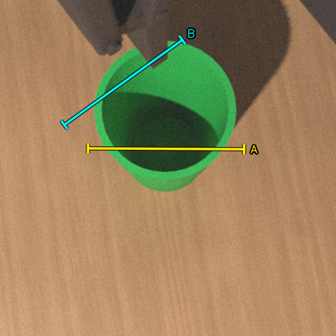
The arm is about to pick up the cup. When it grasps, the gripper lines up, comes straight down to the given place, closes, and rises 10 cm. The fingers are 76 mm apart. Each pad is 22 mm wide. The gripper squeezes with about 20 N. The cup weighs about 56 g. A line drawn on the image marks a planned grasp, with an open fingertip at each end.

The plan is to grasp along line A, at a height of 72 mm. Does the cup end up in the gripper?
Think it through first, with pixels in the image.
Open fingertips: [88, 148] and [244, 149]
Way in: clear.
The fingers overlap it by 24 mm from their tips.
Width at the pads: 64 mm
Once gripped, the pads press on it about 10° from head-on.
Weight: about 56 g
Center of mass: [165, 133], 14 mm horizontally from the middle of where it's gripped
The pads can hold that.
Answer: Yes.
